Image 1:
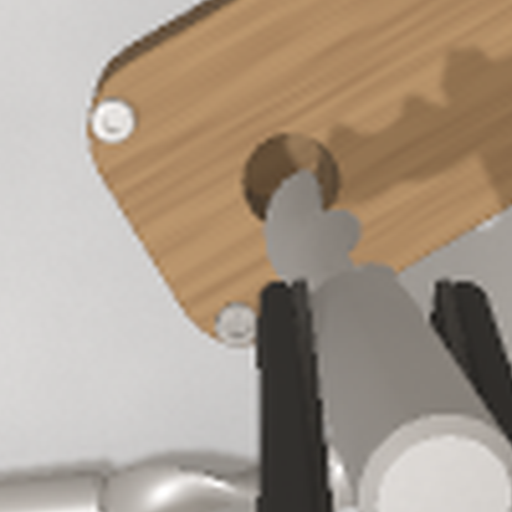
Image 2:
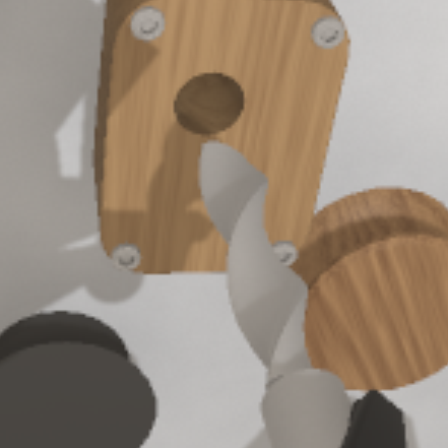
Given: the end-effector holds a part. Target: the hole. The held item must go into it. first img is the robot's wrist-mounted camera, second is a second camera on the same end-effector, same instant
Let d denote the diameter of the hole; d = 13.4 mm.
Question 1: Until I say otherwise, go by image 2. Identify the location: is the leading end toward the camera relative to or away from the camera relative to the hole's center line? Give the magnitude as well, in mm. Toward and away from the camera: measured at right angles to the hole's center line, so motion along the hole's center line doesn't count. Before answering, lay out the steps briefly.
Leading end at (227, 160), hole at (209, 104)
Gap along the axis ≈ 21.7 mm
Pushed straight in, it lands at (210, 100)
Its miss has a component of 3.6 px toward the camera
Scale that way ≈ 4.59 px/mm
Offset = 3.6 / 4.59 = 0.8 mm
Final answer: 0.8 mm toward
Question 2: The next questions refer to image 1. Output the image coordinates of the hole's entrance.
(291, 181)
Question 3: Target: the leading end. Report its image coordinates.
(301, 214)
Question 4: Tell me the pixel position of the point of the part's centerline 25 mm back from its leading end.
(322, 255)
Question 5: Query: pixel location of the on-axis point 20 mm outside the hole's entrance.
(305, 208)
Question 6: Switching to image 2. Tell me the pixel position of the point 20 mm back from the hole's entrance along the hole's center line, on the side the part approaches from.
(224, 160)
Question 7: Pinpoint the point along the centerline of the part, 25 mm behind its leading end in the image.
(253, 247)
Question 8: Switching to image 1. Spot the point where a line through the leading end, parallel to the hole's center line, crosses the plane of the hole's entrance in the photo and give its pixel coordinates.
(285, 184)
